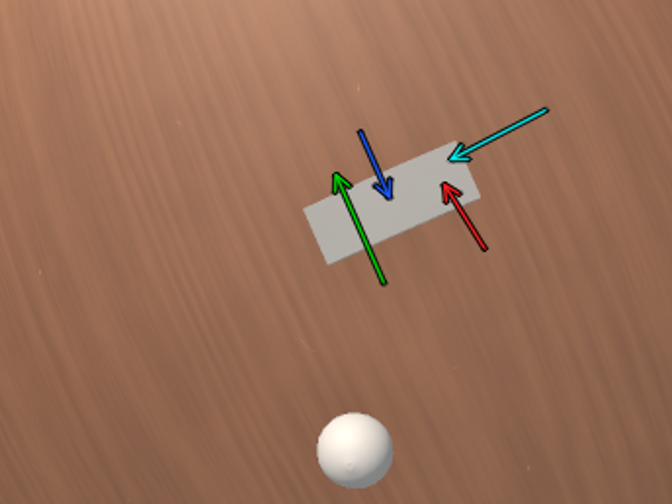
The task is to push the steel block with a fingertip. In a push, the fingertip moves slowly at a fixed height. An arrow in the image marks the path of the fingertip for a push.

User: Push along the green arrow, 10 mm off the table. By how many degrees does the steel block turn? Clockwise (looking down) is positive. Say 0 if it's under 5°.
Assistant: 54
